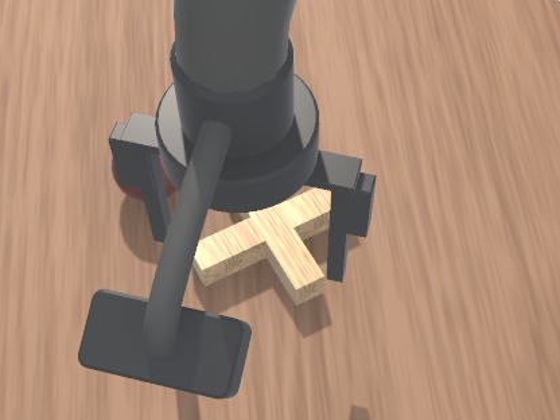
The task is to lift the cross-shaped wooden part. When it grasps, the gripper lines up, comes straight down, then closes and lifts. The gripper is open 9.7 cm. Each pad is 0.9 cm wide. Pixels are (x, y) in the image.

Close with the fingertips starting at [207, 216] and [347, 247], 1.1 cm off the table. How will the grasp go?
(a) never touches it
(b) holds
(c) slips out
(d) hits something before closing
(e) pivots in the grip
b
